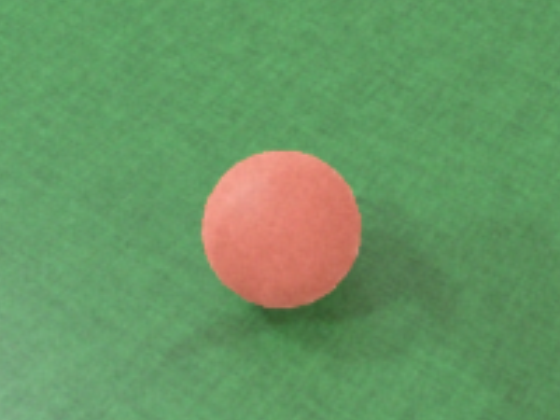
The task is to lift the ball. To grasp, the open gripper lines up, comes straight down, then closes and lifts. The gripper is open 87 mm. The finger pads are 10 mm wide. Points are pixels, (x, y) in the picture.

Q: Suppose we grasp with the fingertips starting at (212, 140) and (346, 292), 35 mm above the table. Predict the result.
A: It's held firmly, and lifts cleanly.
